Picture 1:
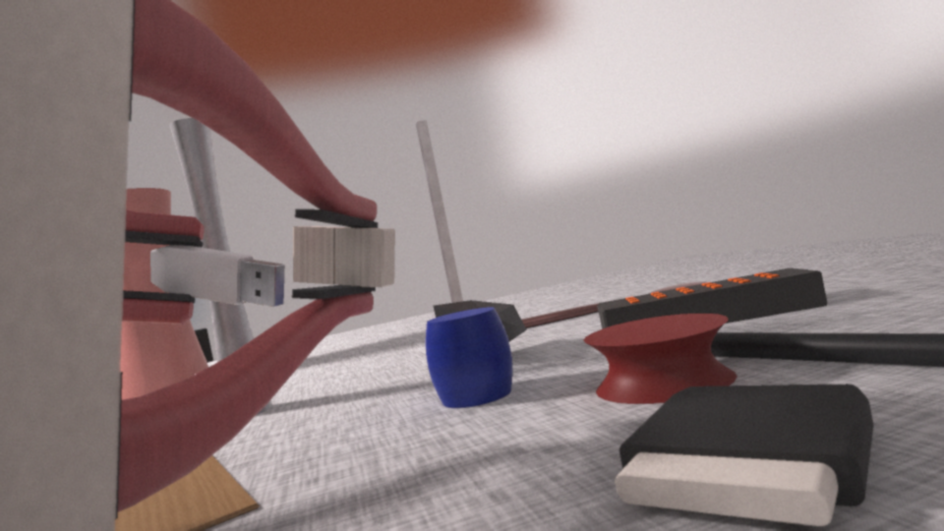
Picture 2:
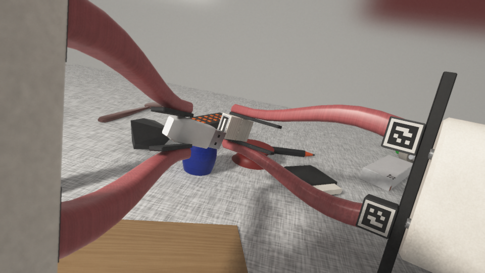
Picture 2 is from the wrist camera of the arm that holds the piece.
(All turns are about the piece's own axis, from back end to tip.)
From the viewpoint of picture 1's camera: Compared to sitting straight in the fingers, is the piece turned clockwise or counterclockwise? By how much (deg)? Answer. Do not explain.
20° counterclockwise
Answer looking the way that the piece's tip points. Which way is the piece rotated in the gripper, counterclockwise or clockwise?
clockwise
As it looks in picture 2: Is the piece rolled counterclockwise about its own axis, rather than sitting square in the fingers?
no
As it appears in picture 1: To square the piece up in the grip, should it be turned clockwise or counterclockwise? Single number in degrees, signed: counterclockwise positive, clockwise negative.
-20
